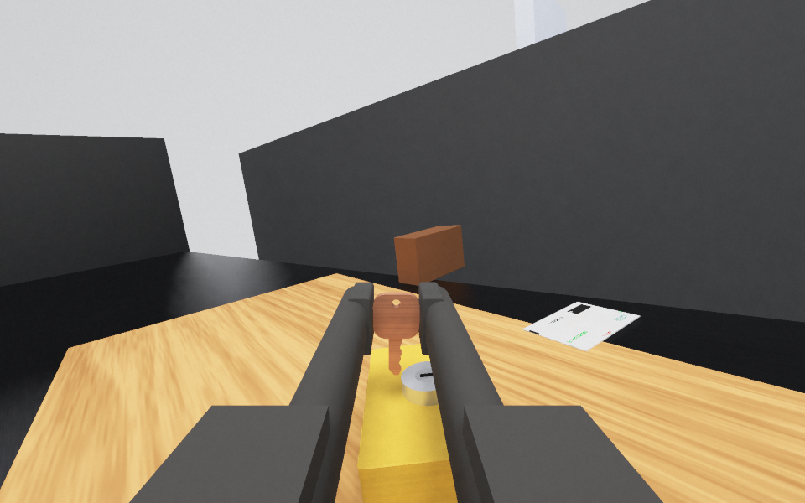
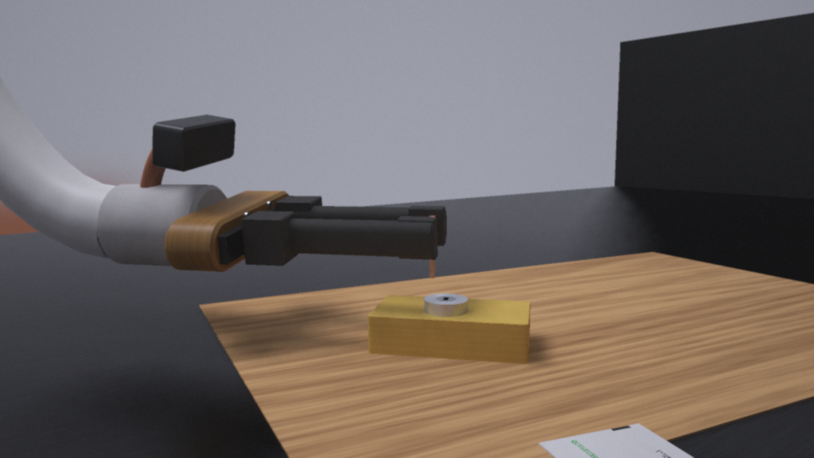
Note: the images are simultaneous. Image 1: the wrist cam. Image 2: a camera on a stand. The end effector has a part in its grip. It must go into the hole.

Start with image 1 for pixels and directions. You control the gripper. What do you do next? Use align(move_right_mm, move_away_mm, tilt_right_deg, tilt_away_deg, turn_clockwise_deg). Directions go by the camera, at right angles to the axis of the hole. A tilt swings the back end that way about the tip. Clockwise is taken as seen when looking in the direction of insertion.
align(15.7, 11.6, -7, 0, -1)
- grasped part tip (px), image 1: (396, 373)
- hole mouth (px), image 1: (427, 375)
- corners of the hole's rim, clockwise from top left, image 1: (419, 374), (434, 372), (435, 375), (420, 377)
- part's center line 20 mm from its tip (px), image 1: (396, 335)
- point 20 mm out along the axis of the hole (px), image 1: (423, 340)
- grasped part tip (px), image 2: (432, 277)
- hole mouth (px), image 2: (445, 298)
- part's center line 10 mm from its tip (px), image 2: (431, 263)
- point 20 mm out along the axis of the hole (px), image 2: (445, 268)
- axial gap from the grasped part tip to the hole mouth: 10 mm
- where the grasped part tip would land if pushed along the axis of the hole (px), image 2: (432, 292)
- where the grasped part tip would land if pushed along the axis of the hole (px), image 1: (398, 391)

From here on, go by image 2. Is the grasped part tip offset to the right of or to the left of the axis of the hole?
left
